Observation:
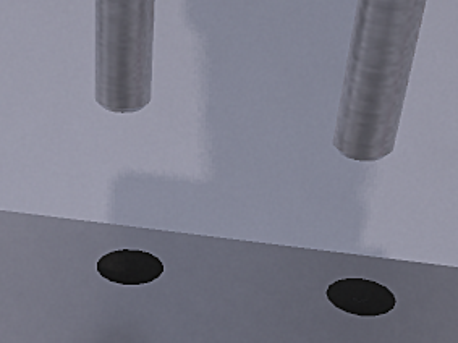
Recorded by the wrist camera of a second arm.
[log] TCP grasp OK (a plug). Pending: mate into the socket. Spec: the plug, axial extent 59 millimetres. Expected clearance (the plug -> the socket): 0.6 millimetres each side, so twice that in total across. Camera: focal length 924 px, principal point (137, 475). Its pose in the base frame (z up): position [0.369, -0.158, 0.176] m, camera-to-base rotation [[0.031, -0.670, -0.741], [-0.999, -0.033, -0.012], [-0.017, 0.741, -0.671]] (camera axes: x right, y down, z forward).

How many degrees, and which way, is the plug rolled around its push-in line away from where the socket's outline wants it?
13° clockwise.
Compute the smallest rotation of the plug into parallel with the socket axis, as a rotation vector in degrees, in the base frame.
[0, -2, 0]
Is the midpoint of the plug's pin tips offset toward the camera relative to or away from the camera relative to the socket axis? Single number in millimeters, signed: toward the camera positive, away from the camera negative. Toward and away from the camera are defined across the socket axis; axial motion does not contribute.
-2.5
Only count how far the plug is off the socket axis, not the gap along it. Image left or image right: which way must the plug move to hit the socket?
Image right
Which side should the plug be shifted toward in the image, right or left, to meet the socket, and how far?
Right, 1.9 mm
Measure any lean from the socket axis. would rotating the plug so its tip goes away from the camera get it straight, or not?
yes
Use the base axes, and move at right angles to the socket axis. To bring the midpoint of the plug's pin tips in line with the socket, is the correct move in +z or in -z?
+z
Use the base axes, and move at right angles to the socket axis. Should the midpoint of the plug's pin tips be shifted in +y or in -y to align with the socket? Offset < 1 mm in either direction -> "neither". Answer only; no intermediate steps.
-y
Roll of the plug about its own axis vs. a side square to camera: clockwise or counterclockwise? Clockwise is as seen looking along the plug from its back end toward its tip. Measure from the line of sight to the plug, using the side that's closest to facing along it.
Clockwise
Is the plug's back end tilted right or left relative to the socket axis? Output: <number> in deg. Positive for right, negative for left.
0
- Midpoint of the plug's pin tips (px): (237, 127)
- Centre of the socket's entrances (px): (243, 281)
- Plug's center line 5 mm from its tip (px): (244, 57)
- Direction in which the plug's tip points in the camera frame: [-0.03, 0.74, 0.67]
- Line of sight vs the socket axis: 58°
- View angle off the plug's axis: 69°
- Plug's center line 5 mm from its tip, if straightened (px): (244, 58)
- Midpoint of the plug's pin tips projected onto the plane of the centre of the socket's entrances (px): (222, 263)
